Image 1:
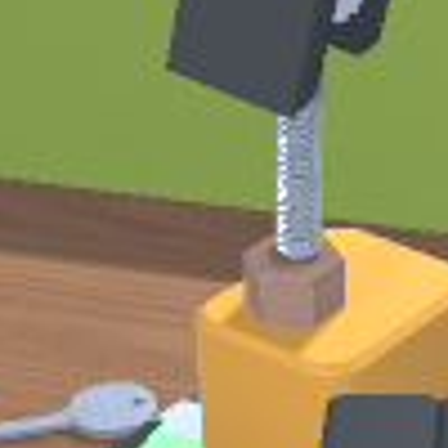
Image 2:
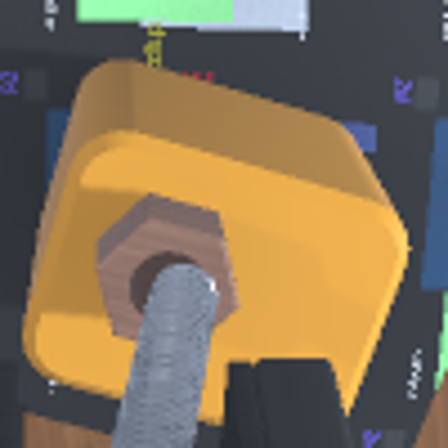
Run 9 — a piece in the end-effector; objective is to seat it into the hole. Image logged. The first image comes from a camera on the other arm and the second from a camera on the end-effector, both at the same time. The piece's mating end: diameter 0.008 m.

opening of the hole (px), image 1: (293, 254)
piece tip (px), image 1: (299, 246)
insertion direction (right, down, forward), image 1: [-0.04, 0.85, 0.52]
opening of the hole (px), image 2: (168, 288)
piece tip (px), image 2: (184, 292)
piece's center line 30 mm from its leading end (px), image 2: (156, 427)
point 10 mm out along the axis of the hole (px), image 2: (171, 321)
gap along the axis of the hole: 0.1 cm
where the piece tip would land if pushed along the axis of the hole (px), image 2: (184, 290)
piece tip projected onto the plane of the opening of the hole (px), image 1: (299, 249)
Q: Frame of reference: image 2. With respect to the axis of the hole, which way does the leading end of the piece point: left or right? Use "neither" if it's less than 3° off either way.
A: right
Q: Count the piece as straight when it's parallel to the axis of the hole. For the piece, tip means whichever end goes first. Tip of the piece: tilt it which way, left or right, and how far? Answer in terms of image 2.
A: 8° to the left
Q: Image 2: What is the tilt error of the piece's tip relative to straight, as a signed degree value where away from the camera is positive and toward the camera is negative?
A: -4°
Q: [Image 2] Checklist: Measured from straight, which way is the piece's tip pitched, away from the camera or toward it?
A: The tip is pitched 4° toward the camera.
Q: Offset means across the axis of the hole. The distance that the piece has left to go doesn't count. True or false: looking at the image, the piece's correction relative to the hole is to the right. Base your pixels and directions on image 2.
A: False
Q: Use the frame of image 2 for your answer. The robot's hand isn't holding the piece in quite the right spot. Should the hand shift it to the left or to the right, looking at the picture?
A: It should shift it to the left.
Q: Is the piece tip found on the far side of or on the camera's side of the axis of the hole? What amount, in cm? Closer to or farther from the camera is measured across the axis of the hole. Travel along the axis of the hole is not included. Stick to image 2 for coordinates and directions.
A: 0.0 cm
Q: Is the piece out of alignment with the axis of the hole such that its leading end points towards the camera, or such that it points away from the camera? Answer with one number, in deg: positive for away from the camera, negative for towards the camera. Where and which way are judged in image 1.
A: 9
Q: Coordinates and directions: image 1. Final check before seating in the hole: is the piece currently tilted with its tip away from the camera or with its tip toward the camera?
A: It is tilted with its tip 9° away from the camera.
